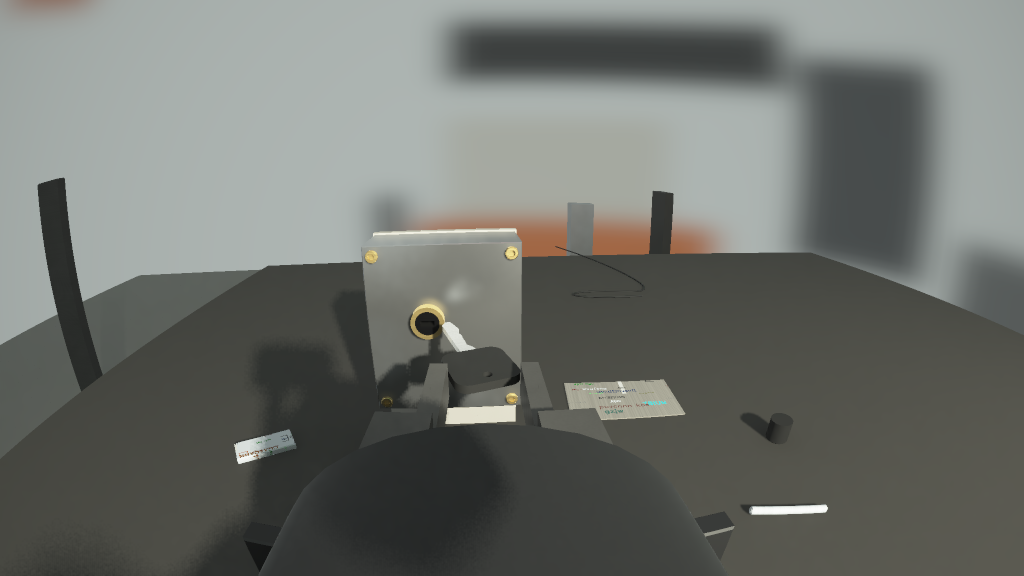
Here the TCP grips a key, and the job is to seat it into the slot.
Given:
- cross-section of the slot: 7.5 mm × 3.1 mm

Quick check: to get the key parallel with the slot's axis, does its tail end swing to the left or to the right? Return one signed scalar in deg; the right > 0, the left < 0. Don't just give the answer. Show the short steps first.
Tip at (447, 324)
50 mm back along its center line: (483, 373)
If it were straight, that would be at (443, 371)
The difference has a component of 41.1 px to the right
At about 2.57 px/mm, that's 41.1 / 2.57 = 16.0 mm
Its tail end leans asin(16.0 / 50) = 19° that way, so its tip points to the left
Final answer: -19
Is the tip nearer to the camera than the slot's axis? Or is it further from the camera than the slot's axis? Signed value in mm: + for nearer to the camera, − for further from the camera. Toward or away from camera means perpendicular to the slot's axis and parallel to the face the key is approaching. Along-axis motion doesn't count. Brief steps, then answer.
Tip at (447, 324), slot at (427, 323)
Gap along the axis ≈ 12.5 mm
Pushed straight in, it lands at (448, 315)
Its miss has a component of 11.3 px nearer to the camera
Scale that way ≈ 1.79 px/mm
Offset = 11.3 / 1.79 = 6.3 mm
Final answer: +6.3
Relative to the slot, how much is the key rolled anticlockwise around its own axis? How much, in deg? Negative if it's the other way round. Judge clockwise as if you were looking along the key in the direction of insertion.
-1
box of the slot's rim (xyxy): [419, 320, 434, 326]
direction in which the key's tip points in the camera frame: [-0.41, -0.29, 0.87]
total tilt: 19 degrees
